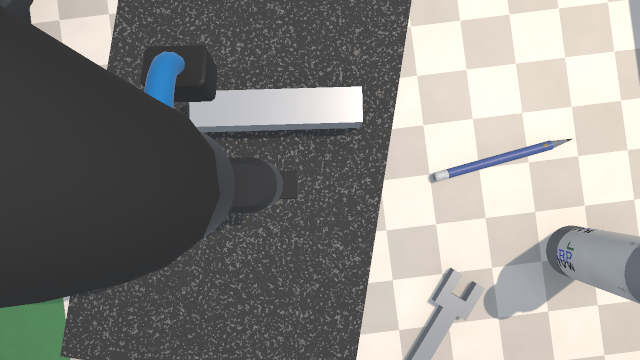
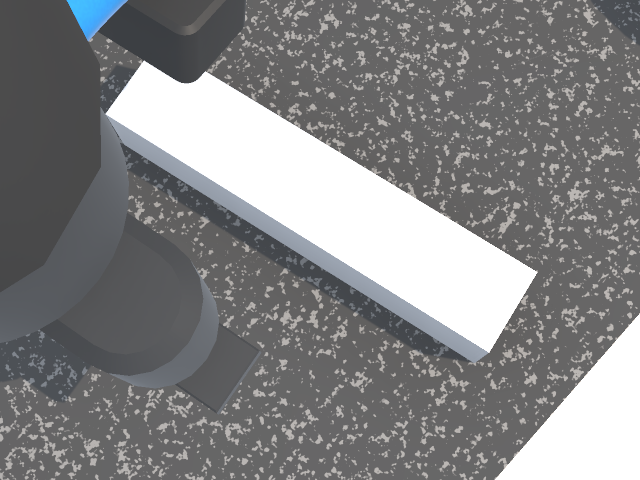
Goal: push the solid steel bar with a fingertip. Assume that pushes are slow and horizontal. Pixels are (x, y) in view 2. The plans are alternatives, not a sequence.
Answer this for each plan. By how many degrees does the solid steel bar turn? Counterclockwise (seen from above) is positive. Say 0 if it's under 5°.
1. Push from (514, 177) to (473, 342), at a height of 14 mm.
-21
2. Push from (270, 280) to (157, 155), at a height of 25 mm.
0
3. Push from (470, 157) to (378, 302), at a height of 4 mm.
-28
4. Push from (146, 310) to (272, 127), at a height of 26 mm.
-23
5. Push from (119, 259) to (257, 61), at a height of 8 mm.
-38
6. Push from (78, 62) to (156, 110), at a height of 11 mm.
0
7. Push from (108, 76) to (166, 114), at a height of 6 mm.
0
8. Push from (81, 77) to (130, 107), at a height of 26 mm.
0
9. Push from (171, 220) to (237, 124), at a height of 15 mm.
-22
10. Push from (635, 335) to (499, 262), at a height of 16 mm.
0
